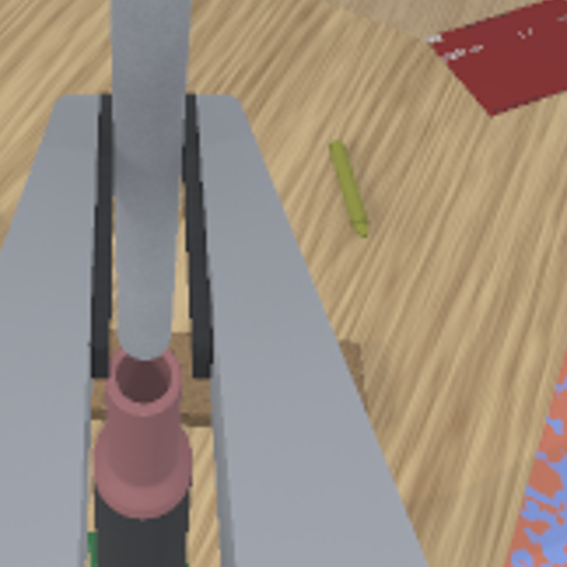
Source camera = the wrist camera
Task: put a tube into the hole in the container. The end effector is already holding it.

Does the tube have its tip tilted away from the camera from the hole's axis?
Yes
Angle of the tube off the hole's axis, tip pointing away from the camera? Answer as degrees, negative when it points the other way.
6
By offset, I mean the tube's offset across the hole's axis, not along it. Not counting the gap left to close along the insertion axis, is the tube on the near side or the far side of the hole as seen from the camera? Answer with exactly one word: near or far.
far
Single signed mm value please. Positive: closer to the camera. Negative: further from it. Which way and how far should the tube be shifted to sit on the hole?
1.6
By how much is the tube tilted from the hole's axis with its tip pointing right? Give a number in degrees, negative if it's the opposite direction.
0
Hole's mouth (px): [143, 375]
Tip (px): [144, 332]
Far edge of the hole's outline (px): [144, 348]
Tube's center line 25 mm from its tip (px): [145, 272]
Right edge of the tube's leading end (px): [171, 333]
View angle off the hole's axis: 27°
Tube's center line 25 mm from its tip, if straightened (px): [145, 257]
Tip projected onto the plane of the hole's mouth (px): [144, 367]
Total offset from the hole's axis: 0.0016 m
